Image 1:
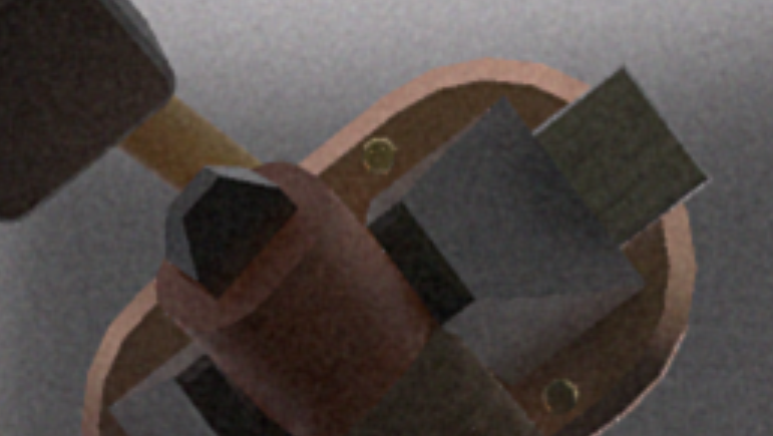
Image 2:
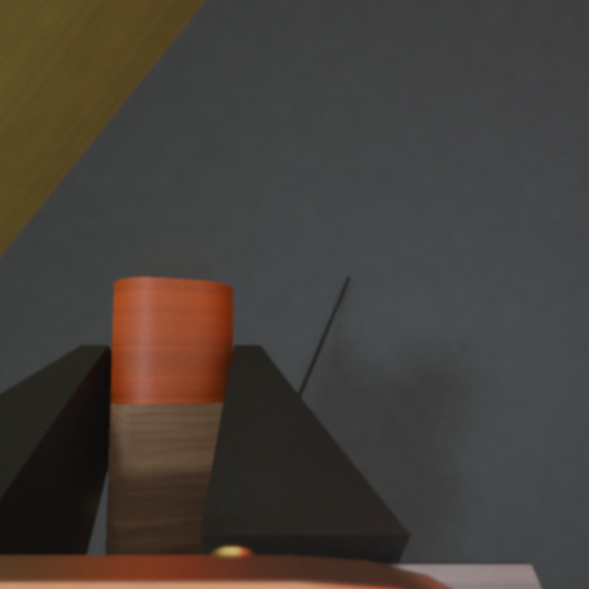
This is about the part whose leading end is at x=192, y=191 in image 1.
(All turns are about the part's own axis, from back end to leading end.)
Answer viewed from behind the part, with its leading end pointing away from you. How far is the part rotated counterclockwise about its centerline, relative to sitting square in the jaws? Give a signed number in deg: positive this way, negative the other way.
-17
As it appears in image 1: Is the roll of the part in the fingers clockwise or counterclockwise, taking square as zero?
counterclockwise
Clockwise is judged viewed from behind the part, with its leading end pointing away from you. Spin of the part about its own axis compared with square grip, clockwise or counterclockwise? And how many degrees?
clockwise, 17°
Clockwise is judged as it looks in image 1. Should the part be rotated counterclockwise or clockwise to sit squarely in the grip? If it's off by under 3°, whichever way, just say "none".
clockwise
